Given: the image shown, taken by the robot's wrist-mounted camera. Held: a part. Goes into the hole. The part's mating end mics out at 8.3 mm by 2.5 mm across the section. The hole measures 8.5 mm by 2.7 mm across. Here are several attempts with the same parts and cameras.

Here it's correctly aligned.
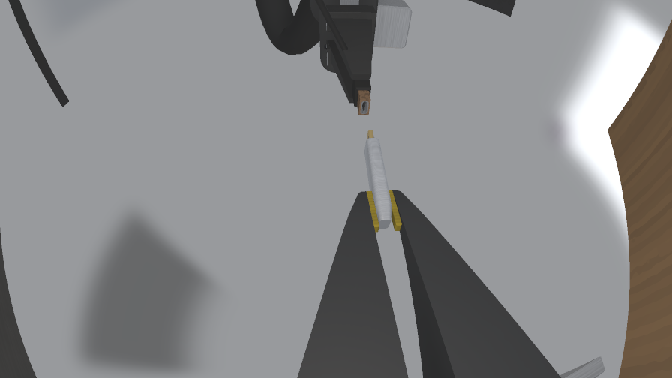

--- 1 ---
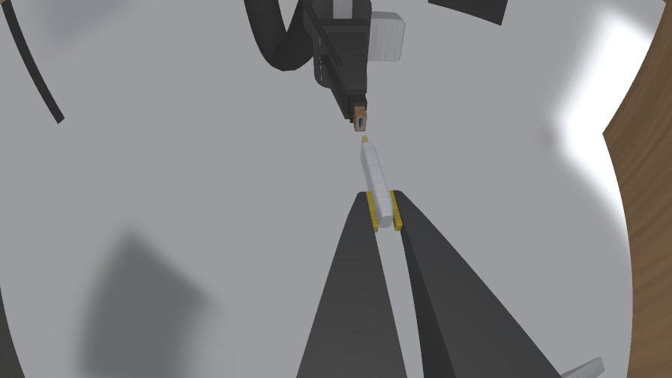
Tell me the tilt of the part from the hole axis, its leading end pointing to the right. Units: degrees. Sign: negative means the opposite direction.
-2.9
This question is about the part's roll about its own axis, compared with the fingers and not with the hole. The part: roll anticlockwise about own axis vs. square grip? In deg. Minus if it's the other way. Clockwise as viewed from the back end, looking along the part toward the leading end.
+0.2
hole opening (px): x=360, y=123
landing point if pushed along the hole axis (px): x=360, y=125
